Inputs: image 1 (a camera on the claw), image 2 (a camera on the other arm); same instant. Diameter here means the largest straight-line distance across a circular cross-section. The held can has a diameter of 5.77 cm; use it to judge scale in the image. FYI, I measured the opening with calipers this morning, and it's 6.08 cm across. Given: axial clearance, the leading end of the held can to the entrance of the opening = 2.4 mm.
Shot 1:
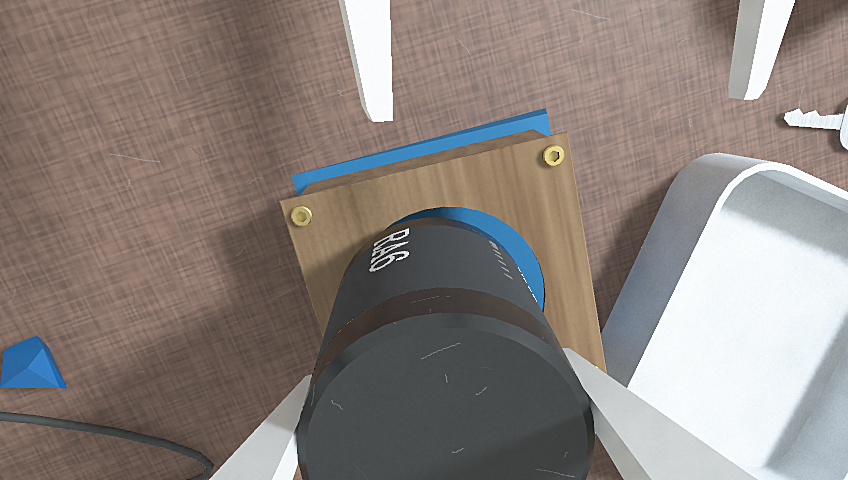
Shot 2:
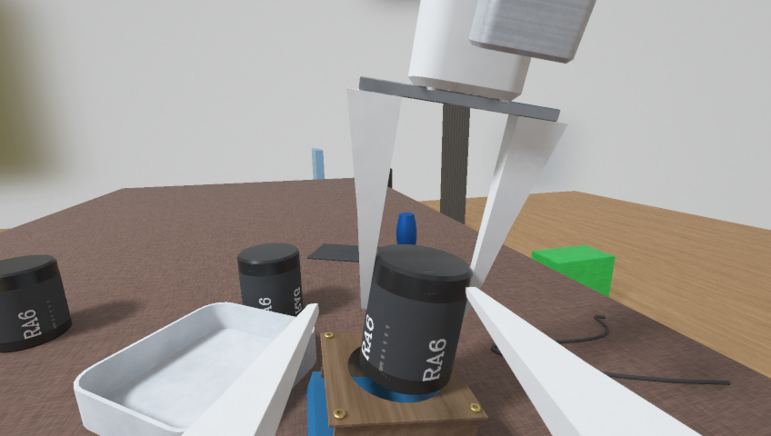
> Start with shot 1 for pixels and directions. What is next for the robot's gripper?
Move the held can 5.1 mm right. Then slide it straight in.
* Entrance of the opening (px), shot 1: (447, 301)
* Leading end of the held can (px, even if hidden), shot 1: (432, 306)
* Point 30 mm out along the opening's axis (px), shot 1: (455, 347)
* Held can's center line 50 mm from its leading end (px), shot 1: (441, 395)
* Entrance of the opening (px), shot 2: (396, 367)
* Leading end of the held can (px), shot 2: (404, 365)
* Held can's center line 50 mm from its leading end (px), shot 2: (417, 291)
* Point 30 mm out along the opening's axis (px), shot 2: (403, 324)
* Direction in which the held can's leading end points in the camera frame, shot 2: [-0.14, 0.97, 0.21]
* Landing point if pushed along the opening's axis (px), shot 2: (403, 368)
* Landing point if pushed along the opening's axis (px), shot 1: (431, 303)
